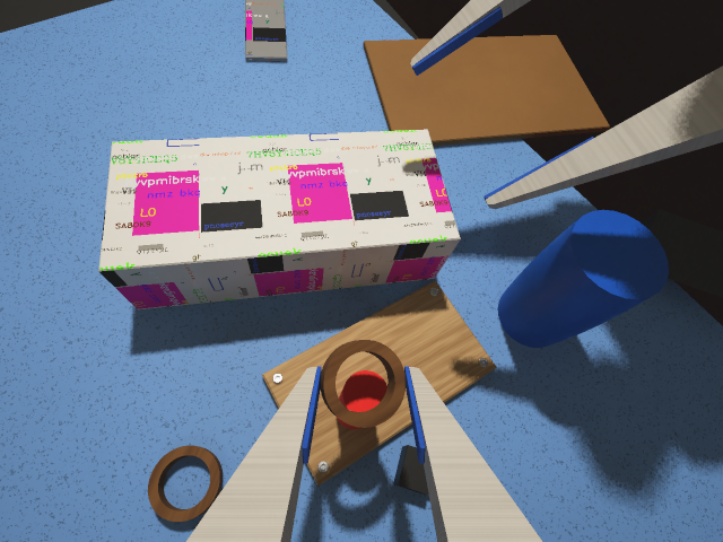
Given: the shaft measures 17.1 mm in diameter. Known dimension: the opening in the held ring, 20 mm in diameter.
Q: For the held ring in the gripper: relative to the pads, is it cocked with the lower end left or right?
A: Left
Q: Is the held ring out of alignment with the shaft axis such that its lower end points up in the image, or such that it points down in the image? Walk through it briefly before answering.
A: Lower end at [359, 381]
10 mm back along its center line: [367, 383]
If it were straight, that would be at [363, 375]
The difference has a component of 7.8 px down in the image
At about 3.18 px/mm, that's 7.8 / 3.18 = 2.5 mm
Its rear end leans asin(2.5 / 10) = 14° that way, so its lower end points up in the image
Answer: Up
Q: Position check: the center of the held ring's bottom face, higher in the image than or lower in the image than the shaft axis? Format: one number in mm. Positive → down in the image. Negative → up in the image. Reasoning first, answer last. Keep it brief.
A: Lower end at [359, 381], shaft at [366, 393]
Gap along the axis ≈ 12.0 mm
Pushed straight on, it lands at [356, 387]
Its miss has a component of 5.9 px up in the image
Scale that way ≈ 2.8 px/mm
Offset = 5.9 / 2.8 = 2.1 mm
Answer: -2.1
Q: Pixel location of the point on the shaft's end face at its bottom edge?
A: [366, 418]
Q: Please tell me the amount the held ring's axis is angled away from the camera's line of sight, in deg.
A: 15°
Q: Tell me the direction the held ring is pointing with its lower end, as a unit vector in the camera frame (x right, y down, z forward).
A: [-0.25, 0.18, 0.95]
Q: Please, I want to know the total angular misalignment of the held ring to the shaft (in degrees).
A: 16°
